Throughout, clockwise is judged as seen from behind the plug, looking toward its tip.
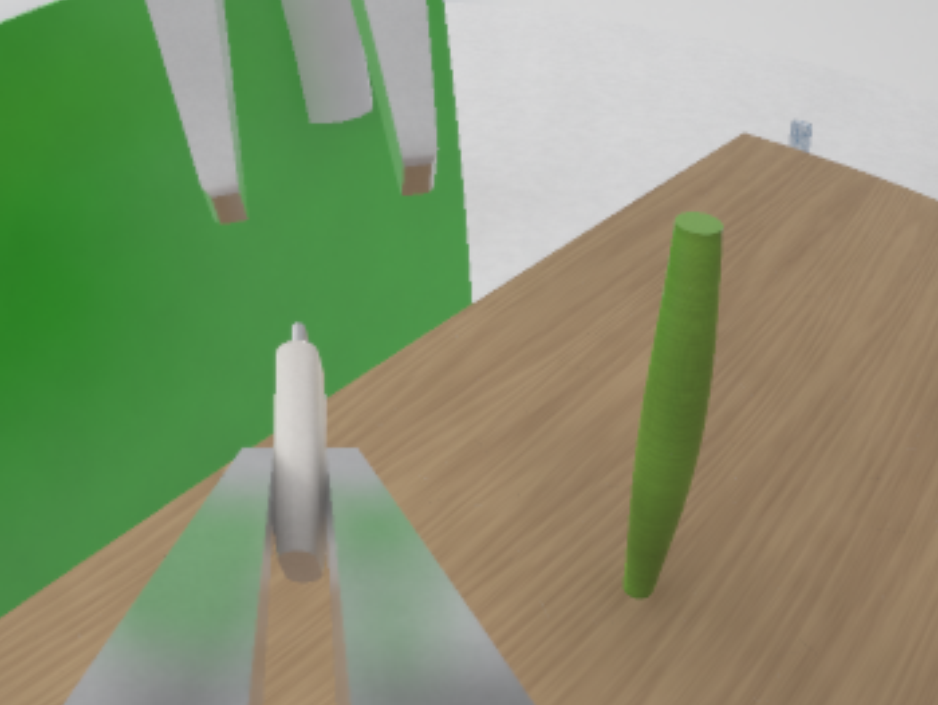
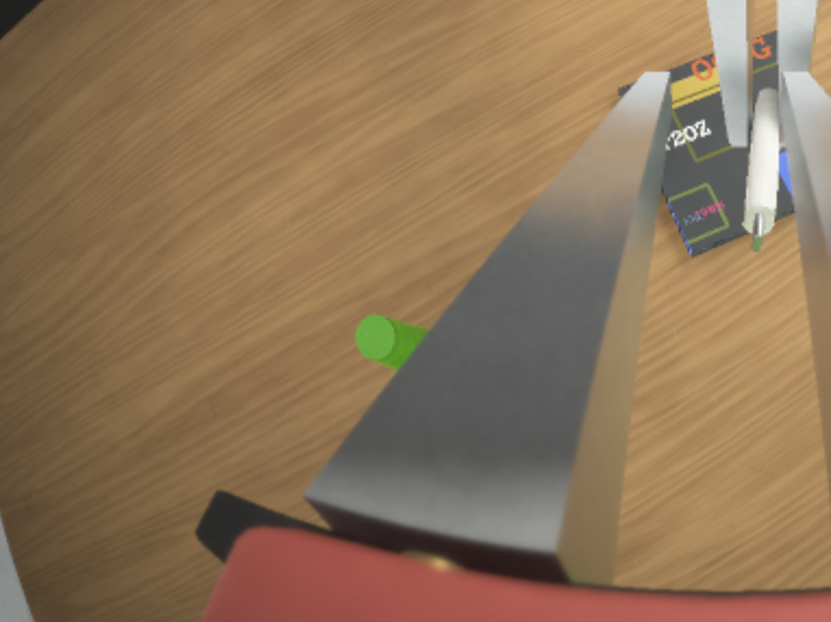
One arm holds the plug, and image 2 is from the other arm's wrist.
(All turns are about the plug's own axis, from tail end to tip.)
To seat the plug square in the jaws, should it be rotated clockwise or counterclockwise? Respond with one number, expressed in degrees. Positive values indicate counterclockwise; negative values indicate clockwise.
-11.0
